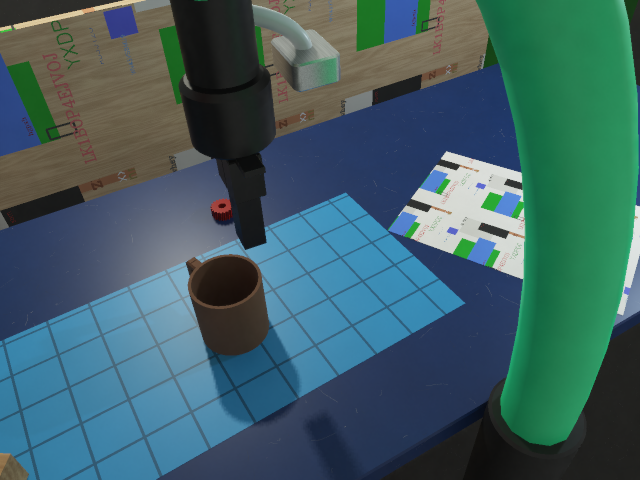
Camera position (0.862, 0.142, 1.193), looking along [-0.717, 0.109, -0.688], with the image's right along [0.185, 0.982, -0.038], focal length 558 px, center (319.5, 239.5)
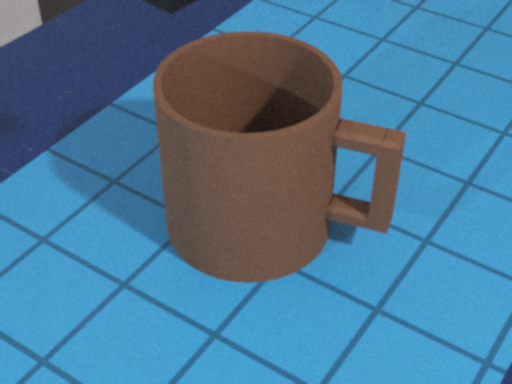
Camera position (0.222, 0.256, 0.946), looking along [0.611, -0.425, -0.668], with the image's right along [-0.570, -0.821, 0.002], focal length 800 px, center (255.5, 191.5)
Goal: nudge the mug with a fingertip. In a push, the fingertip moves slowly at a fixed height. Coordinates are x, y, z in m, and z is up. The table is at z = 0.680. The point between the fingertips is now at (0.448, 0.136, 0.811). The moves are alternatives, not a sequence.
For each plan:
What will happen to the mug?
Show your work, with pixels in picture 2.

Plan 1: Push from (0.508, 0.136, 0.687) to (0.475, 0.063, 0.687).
Center of mass: (260, 170)
Path: (125, 172) to (282, 154)
Looking along the push, its line passes 0.042 m left of the center of mass.
Pushing on the left turns it clockwise.
Answer: It slides, and turns clockwise by about 65° (seen from above).

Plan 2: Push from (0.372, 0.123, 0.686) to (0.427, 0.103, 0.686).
Center of mass: (260, 170)
Path: (313, 342) to (273, 242)
Looking along the push, its line passes 0.001 m right of the center of mass.
That leaves almost no lever to turn it.
Answer: It slides along with almost no turn.
